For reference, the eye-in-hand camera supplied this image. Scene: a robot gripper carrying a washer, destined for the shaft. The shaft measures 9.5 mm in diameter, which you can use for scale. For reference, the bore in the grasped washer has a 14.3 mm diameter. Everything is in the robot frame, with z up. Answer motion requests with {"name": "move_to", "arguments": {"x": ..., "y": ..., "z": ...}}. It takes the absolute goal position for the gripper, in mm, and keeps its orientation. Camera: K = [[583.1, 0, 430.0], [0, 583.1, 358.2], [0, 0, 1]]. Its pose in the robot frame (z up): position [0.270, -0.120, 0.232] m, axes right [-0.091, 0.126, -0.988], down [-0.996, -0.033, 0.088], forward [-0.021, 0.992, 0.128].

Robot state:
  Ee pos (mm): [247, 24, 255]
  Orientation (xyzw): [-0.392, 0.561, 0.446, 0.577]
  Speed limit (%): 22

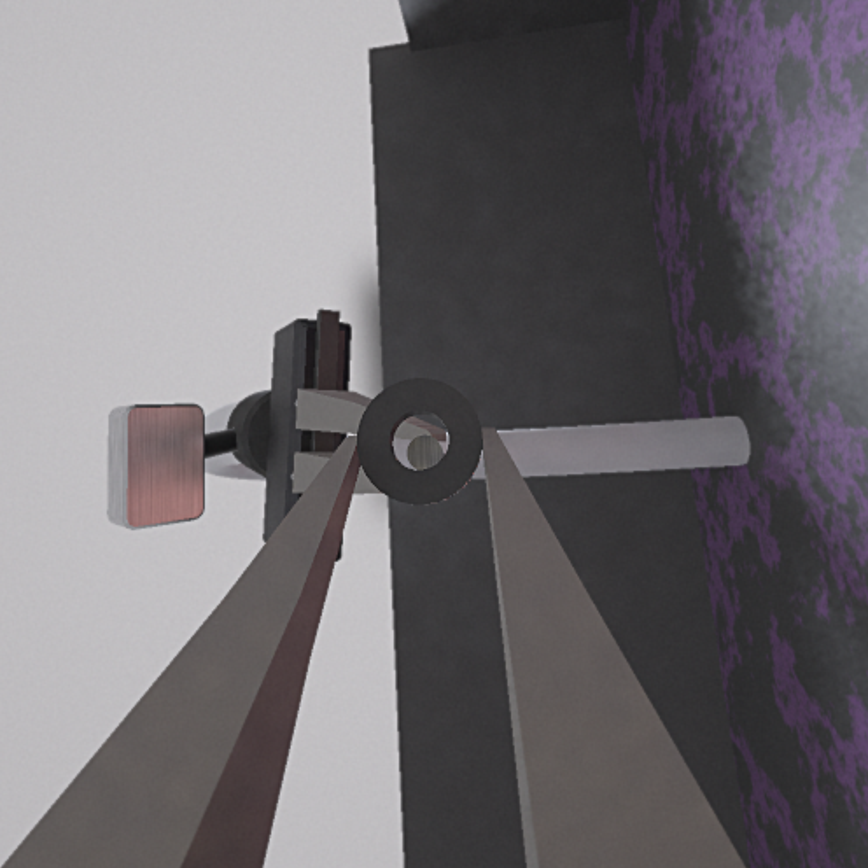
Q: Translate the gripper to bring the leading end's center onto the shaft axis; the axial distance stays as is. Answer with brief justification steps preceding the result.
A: Now at [247, 24, 255]
Move by [-1, 0, 0]
x: 247 - 1 = 246
y: 24 + 0 = 24
z: 255 + 0 = 255
Answer: {"name": "move_to", "arguments": {"x": 246, "y": 24, "z": 255}}
